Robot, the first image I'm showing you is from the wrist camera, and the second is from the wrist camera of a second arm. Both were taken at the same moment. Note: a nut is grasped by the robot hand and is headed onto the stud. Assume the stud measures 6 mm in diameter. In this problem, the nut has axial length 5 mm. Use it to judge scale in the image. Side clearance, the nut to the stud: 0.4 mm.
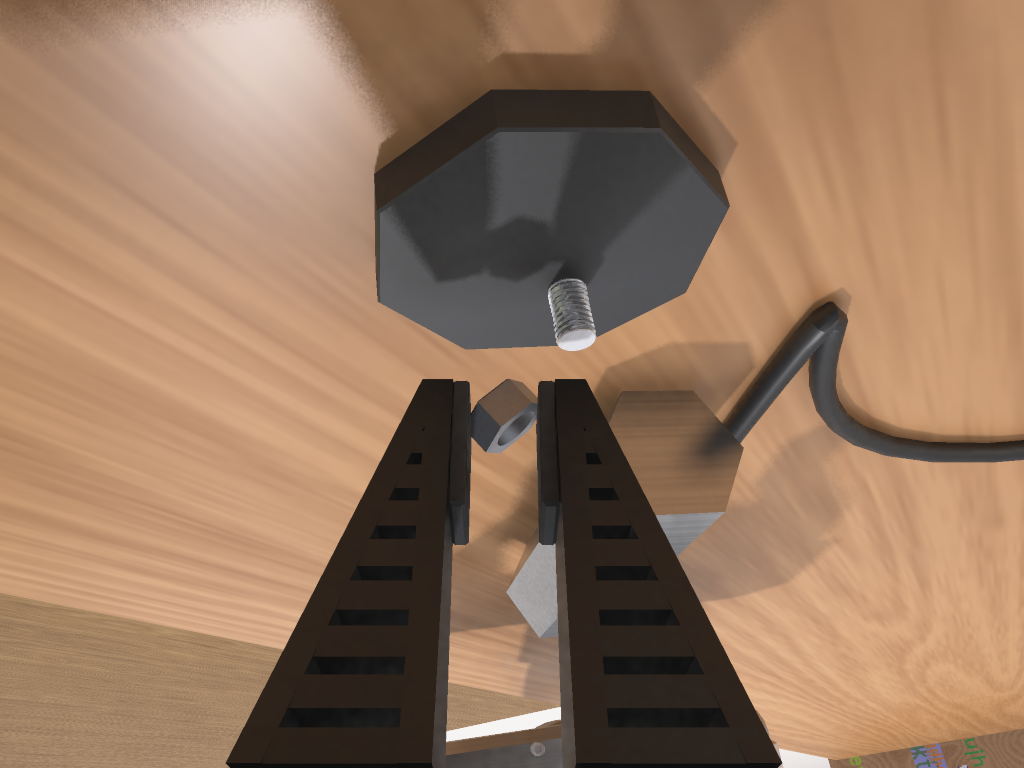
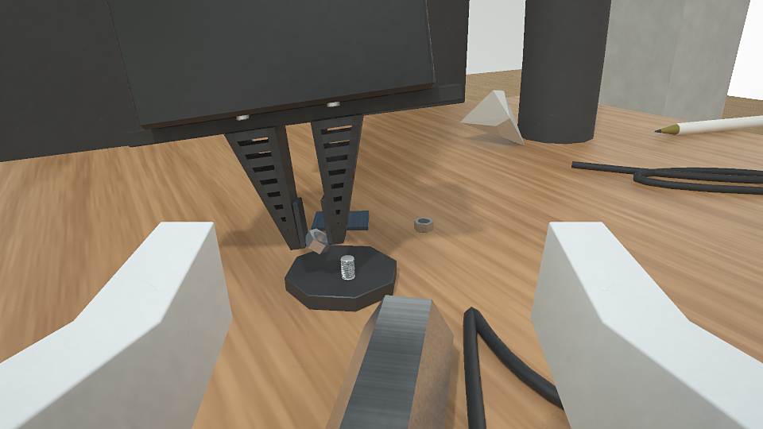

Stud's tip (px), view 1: [576, 340]
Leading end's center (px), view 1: [492, 403]
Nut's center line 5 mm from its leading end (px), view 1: [515, 428]
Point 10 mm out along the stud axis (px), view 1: [588, 401]
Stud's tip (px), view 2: [347, 258]
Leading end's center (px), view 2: [314, 245]
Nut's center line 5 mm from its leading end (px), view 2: [320, 237]
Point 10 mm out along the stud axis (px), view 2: [346, 237]
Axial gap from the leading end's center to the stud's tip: 7.4 mm
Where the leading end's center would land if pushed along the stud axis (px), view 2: [316, 261]
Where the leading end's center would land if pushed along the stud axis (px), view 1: [486, 359]
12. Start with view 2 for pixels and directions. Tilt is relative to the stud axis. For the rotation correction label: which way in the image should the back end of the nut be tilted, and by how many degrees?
Left, 33.2°
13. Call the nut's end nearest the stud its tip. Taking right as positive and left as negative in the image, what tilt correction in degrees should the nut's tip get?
33.2°
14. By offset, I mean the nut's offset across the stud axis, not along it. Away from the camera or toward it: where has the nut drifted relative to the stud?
Toward it
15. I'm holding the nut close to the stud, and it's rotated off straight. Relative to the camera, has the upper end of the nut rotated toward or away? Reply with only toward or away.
toward
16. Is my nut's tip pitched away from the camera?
Yes.
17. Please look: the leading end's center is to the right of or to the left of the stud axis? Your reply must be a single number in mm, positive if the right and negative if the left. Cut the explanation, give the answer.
-13.5
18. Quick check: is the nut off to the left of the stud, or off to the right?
It's off to the left.
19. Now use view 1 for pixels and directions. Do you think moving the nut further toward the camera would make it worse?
No
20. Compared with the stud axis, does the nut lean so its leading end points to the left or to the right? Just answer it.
Left
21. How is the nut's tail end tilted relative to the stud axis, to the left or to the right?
Right
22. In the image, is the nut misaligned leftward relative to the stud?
Yes
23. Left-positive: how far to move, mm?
-13.5 mm
